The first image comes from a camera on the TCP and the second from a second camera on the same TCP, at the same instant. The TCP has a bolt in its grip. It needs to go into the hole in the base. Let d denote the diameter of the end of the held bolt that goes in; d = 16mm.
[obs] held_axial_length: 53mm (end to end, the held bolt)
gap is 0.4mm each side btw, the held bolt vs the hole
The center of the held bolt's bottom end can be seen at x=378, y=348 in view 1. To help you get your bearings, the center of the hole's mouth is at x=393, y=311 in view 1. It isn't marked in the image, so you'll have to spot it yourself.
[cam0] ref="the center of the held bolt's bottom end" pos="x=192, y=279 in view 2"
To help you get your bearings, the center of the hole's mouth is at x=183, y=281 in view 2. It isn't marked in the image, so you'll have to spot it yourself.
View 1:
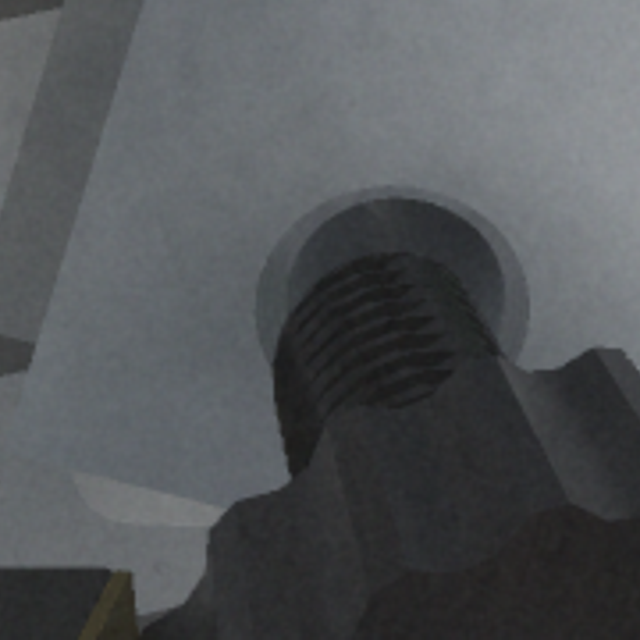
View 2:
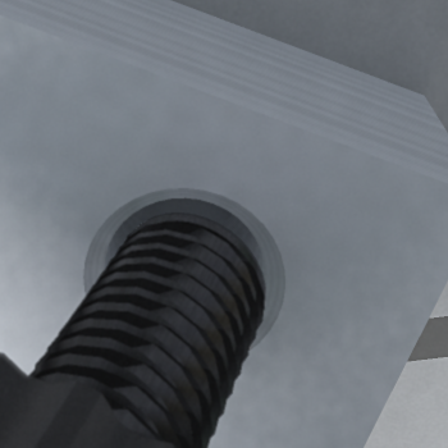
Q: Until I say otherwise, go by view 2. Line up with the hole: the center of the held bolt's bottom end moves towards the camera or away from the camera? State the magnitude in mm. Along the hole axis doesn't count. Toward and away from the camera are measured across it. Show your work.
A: View 2: tip at x=192, y=279, hole at x=183, y=281
View 1: tip at x=378, y=348, hole at x=393, y=311
Let g be the gap along the axis, d the offset away from view 2's camera, and s the offset to the right in view 2
s ≈ 0.9 mm
In view 2 it looks -0.3 mm out along the axis: 0.48 g + 0.87 d - 0.01 s = -0.3
In view 1 it looks 2.8 mm out along the axis: 0.52 g - 0.82 d + 0.22 s = 2.8
Solving: g = 2.4 mm, d = -1.7 mm
Answer: Away, 1.7 mm
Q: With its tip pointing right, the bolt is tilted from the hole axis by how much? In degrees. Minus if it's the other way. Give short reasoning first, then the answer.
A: Tip at x=192, y=279
20 mm back along its center line: x=121, y=405
If it were straight, that would be at x=192, y=400
The difference has a component of 71.4 px left
At about 11.99 px/mm, that's 71.4 / 11.99 = 6.0 mm
Its back end leans asin(6.0 / 20) = 17° that way, so its tip points right
Answer: 17
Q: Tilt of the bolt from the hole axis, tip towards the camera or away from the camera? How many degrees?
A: Towards, 4 deg
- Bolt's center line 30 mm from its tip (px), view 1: x=464, y=593
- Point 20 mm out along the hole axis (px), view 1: x=352, y=483
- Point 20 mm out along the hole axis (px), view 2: x=181, y=399
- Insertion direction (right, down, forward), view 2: [0.08, -0.24, 0.97]
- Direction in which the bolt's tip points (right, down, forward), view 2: [0.37, -0.29, 0.88]
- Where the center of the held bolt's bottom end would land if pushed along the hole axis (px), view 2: x=192, y=267
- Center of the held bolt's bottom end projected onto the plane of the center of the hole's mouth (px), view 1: x=382, y=331
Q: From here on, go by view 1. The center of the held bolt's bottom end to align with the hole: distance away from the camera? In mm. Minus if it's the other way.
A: -1.8
